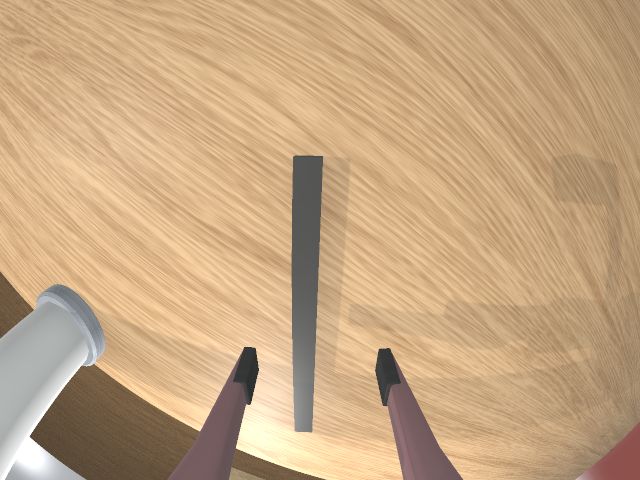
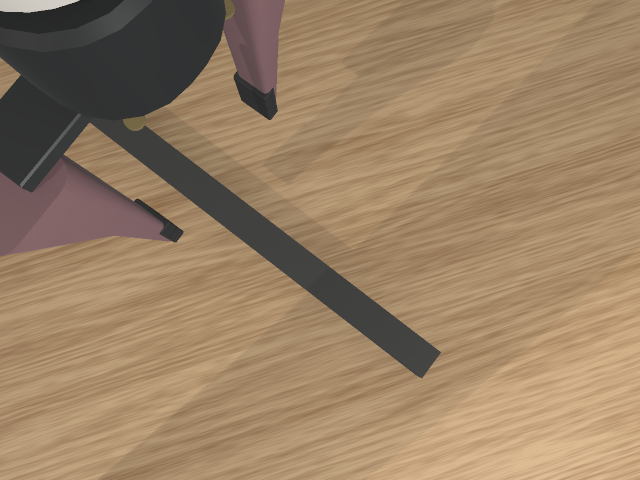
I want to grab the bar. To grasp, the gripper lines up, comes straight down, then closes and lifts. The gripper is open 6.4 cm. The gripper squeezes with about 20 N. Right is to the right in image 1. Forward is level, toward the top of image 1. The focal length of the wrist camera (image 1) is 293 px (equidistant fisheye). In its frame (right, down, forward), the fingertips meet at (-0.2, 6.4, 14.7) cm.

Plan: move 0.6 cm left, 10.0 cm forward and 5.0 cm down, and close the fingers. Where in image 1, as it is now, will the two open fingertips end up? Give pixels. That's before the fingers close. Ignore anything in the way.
(250, 158) and (362, 159)

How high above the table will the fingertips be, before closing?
1.3 cm

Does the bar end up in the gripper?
Yes.

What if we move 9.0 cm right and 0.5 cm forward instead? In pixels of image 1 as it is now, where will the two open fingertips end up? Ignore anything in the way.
(423, 348) and (516, 337)

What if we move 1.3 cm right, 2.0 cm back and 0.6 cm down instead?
(285, 376) and (392, 375)

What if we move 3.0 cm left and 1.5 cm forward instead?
(201, 334) and (321, 340)

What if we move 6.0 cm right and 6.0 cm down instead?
(357, 302) and (441, 300)
